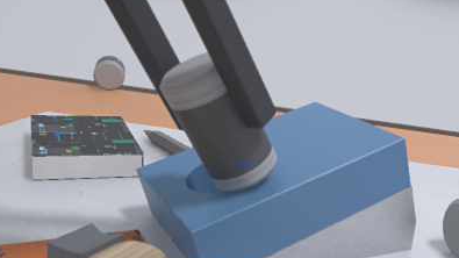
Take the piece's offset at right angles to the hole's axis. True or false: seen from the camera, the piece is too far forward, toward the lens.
True
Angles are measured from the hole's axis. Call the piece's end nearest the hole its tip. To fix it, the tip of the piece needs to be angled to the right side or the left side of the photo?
It needs to be angled to the left side.
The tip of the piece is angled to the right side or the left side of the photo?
It is angled to the right side.
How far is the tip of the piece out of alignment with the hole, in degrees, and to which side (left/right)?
11 degrees, right
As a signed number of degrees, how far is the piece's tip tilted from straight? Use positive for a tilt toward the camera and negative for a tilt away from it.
-3°
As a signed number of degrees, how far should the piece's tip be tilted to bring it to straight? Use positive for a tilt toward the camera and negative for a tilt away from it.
+3°
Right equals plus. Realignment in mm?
-7 mm
